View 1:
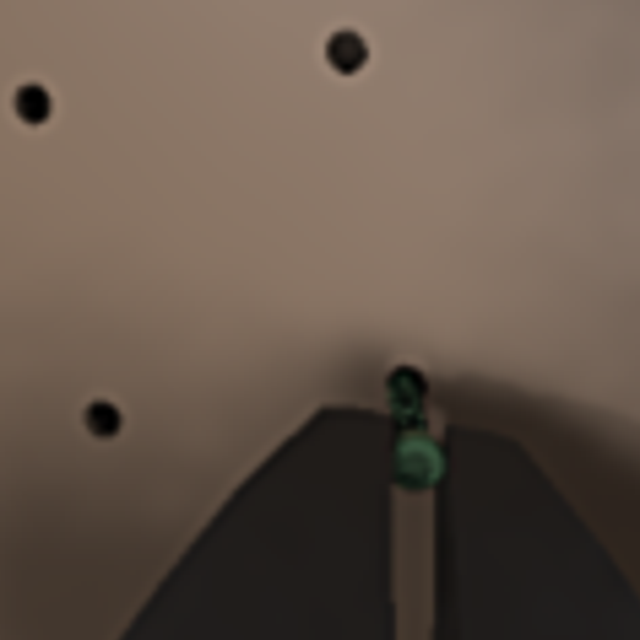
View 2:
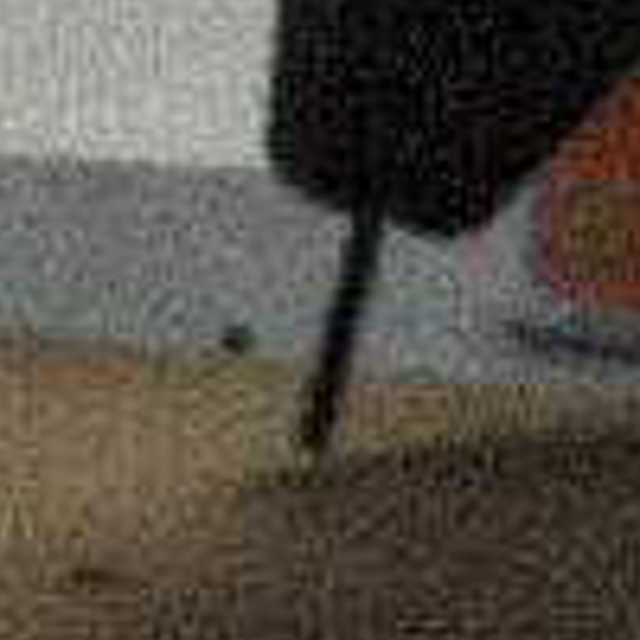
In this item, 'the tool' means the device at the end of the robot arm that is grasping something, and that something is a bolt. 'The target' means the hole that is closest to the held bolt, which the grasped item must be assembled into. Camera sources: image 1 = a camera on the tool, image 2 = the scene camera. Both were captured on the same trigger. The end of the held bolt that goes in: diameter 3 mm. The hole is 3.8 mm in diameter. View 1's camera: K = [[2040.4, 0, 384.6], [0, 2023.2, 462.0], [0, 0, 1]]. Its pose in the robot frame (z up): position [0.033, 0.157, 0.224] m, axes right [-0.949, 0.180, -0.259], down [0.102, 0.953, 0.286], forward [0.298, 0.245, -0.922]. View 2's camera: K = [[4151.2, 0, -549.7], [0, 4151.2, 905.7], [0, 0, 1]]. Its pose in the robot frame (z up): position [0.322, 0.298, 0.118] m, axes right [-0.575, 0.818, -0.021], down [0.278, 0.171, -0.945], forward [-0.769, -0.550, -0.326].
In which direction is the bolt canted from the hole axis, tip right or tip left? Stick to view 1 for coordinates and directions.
left
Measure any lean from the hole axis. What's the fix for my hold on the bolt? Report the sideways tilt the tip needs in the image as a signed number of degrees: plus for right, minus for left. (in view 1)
17°
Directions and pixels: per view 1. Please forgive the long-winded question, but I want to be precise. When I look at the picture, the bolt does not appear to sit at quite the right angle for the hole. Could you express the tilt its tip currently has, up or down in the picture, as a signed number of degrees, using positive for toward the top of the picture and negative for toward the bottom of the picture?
+2°
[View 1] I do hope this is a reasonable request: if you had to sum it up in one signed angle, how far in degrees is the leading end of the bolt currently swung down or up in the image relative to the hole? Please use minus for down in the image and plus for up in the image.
+2°
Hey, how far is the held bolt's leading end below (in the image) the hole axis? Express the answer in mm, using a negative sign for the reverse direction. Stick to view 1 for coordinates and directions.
0
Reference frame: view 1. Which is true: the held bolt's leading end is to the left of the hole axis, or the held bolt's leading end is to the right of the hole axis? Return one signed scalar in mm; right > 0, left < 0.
0
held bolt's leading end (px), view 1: [403, 388]
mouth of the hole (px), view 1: [406, 385]
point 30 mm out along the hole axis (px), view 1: [305, 486]
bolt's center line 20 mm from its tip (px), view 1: [415, 464]
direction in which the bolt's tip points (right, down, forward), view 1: [-0.04, -0.33, 0.94]
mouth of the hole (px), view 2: [309, 476]
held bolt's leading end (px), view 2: [310, 452]
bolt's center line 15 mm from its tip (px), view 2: [370, 215]
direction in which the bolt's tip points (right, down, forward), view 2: [-0.22, 0.97, 0.14]
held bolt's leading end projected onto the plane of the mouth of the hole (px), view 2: [309, 476]
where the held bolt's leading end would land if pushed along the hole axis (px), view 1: [407, 383]
